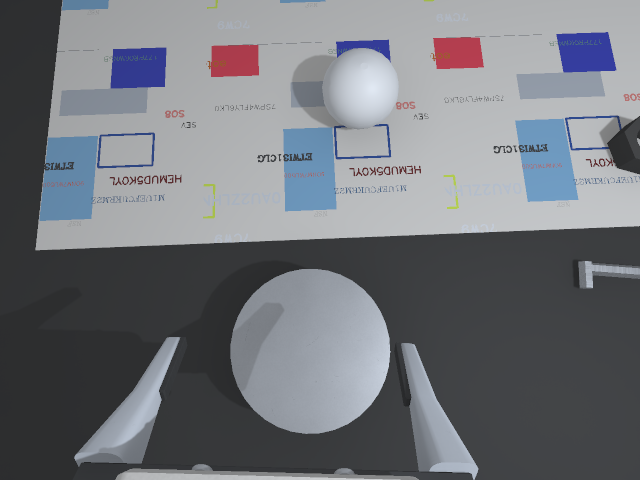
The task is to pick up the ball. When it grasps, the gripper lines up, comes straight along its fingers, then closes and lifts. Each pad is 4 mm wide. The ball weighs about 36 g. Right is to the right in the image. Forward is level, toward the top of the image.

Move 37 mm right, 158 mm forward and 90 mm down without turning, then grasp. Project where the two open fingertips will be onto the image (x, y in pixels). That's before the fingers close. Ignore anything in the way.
(302, 89) and (417, 92)

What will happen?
It's held firmly, and lifts cleanly.
